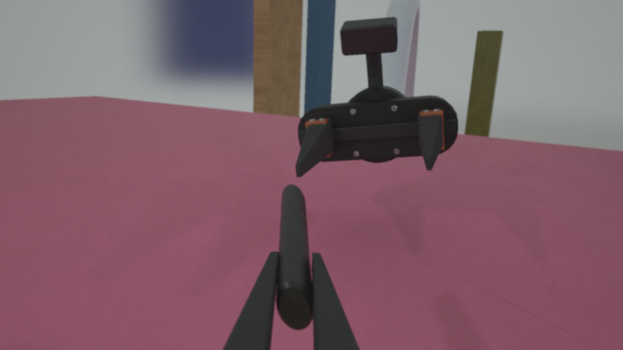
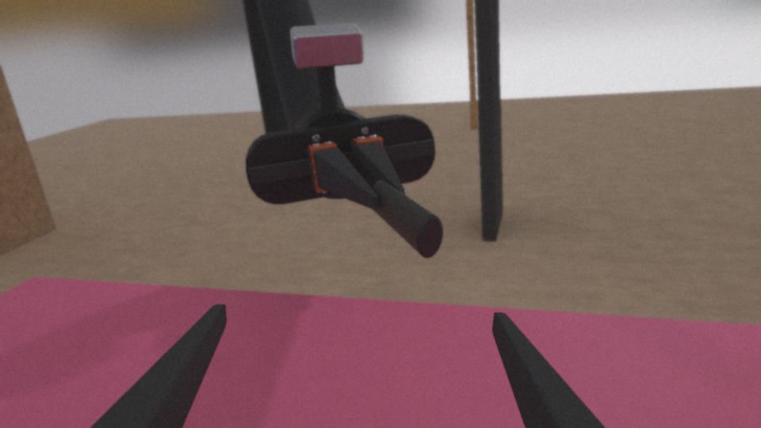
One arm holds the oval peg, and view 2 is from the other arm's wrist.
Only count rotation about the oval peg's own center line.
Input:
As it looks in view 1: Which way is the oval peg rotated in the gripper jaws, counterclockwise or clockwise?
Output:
Counterclockwise
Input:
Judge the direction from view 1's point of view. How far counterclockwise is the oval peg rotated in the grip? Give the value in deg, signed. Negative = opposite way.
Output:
14
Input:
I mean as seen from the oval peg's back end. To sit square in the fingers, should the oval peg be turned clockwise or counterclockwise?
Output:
Clockwise
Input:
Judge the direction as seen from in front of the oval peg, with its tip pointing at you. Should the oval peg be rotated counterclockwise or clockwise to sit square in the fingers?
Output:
Counterclockwise
